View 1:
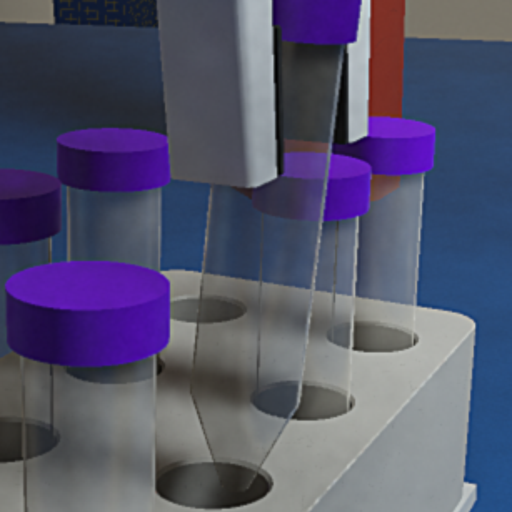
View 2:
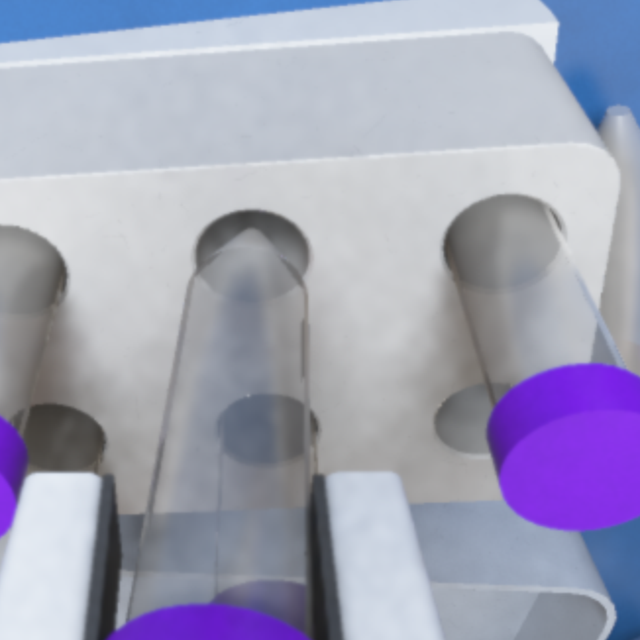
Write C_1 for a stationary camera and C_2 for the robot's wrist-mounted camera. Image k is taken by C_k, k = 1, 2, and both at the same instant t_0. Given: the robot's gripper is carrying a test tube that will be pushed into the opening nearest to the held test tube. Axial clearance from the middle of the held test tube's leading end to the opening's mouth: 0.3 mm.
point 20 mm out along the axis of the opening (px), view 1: [214, 376]
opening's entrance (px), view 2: [252, 260]
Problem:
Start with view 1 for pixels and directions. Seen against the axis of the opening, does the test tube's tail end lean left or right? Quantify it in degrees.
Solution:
right, 5°
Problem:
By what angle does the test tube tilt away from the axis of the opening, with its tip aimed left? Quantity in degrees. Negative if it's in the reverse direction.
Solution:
5
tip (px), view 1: [234, 485]
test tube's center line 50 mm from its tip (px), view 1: [265, 212]
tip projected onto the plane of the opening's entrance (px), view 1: [234, 487]
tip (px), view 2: [251, 240]
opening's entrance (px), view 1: [212, 482]
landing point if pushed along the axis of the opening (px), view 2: [251, 239]
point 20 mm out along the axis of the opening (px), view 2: [252, 337]
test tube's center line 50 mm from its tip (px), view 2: [233, 453]
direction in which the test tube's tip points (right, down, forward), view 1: [-0.12, 0.95, 0.28]
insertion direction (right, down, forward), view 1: [-0.05, 0.95, 0.30]
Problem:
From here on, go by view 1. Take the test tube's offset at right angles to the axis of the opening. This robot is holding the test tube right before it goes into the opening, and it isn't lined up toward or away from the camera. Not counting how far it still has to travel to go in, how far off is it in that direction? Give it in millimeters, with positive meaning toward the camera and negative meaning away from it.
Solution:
+2 mm
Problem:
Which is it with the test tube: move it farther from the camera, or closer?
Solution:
Move it farther from the camera, 2 mm.
